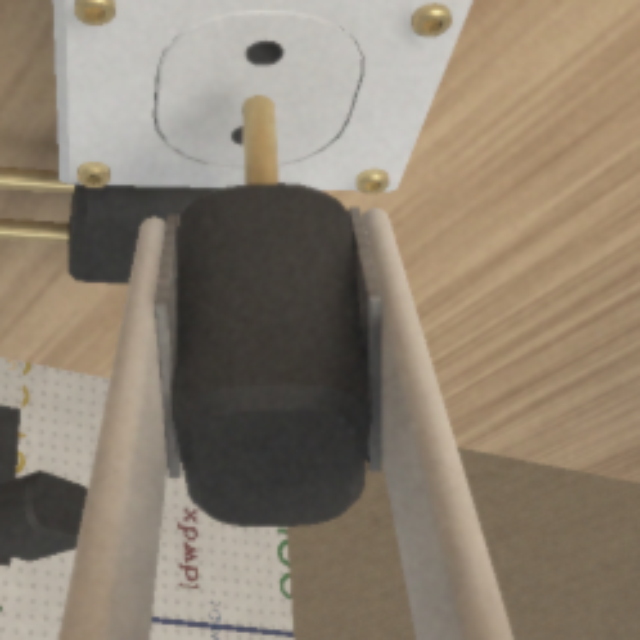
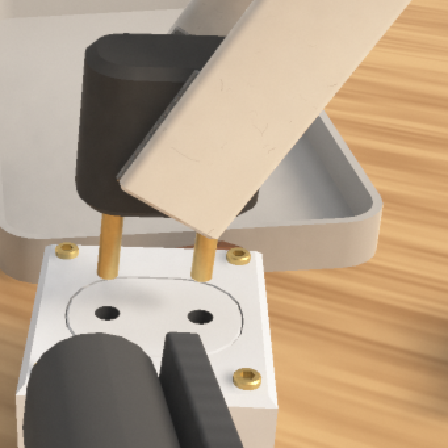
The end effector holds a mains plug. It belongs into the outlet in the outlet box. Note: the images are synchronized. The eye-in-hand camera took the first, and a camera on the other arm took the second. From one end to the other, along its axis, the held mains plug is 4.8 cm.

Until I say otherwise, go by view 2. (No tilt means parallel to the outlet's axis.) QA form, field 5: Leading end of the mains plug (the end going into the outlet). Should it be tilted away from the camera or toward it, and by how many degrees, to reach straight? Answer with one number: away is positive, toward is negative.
2°
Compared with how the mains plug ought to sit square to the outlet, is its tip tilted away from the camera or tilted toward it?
Toward it
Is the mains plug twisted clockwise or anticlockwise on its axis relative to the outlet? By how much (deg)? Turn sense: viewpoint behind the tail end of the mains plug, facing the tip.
9° anticlockwise
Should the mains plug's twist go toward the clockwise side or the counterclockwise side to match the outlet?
clockwise
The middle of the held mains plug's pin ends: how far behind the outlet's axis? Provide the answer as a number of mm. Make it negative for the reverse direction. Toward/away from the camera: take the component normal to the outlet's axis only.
-0.1
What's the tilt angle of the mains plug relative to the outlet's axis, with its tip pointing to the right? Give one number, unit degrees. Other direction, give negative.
-4
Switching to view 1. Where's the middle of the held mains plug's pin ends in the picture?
(260, 149)
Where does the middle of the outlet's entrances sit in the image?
(256, 96)
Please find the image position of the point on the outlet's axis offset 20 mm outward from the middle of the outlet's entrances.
(264, 213)
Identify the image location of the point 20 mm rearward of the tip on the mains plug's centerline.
(265, 268)
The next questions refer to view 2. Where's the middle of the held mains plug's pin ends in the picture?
(154, 277)
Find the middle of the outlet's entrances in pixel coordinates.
(153, 315)
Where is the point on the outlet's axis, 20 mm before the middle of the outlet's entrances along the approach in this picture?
(156, 231)
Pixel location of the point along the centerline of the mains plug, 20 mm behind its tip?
(164, 188)
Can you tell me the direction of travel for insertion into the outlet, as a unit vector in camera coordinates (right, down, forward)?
[0.05, 0.85, 0.52]
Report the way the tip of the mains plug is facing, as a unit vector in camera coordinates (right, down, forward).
[-0.03, 0.86, 0.50]
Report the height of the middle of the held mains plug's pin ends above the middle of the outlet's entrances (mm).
9.4
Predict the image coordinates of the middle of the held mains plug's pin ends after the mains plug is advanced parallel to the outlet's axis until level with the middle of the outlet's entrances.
(152, 315)
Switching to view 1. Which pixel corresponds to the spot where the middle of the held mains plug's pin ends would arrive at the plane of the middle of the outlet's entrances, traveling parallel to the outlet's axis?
(256, 97)
